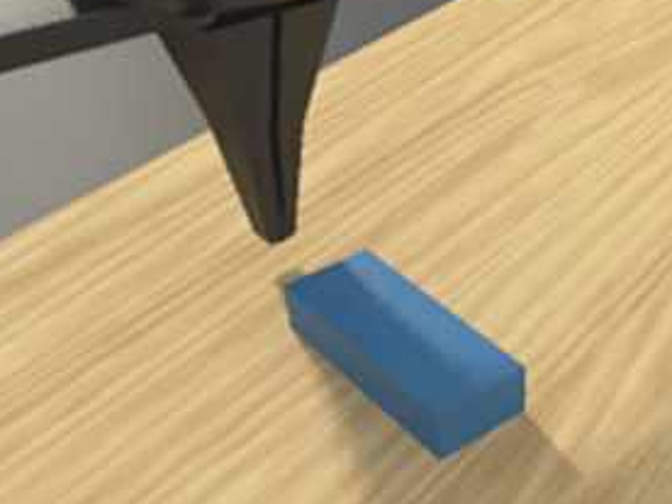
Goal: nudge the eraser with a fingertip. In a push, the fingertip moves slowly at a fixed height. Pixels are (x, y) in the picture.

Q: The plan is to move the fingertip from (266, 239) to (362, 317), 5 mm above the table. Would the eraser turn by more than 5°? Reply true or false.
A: false
